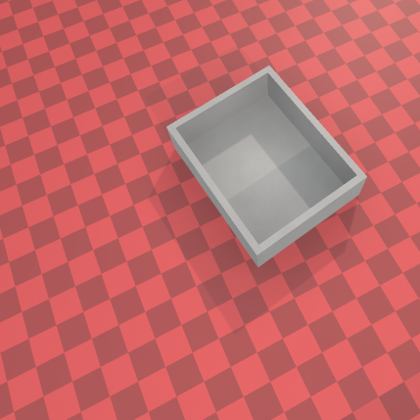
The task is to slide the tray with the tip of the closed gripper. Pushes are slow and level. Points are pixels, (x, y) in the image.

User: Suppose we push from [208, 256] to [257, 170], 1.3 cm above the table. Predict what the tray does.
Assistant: It slides along with almost no turn.
